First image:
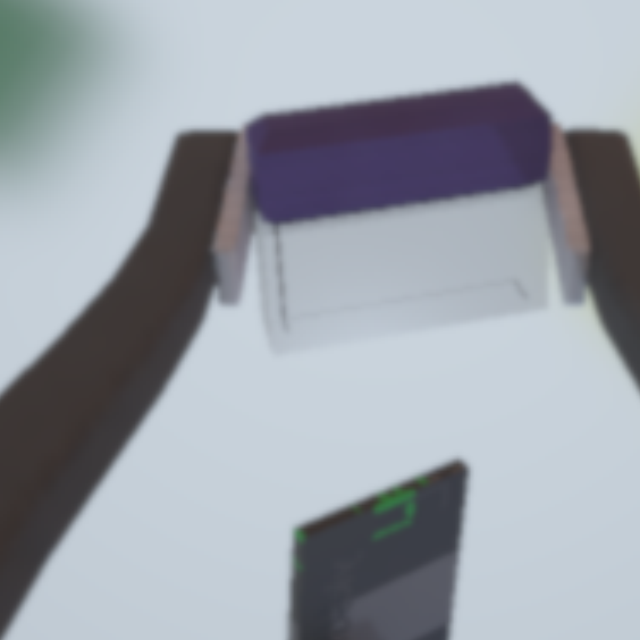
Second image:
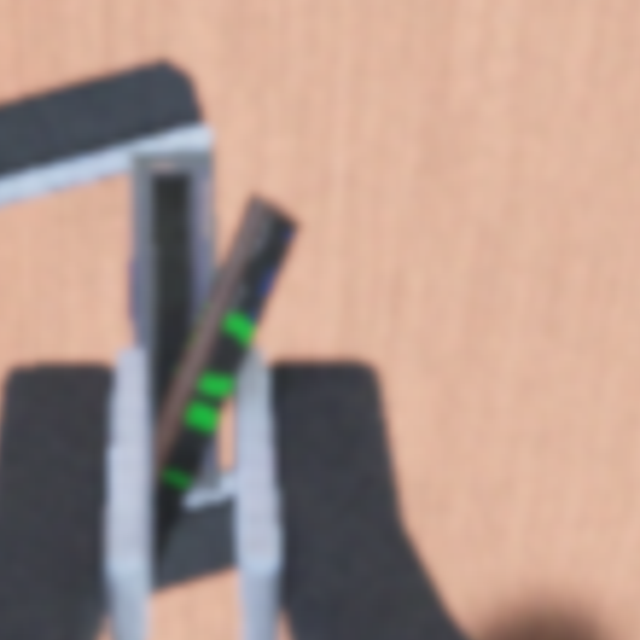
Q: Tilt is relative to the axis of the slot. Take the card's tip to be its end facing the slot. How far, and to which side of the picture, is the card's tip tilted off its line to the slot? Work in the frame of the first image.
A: 6° to the right

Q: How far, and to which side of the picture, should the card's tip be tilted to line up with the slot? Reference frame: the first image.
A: 6° to the left

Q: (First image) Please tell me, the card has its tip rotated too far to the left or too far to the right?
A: Too far to the right.

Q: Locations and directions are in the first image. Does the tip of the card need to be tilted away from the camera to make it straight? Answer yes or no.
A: no

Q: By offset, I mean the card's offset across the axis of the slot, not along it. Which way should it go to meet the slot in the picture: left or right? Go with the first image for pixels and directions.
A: Right
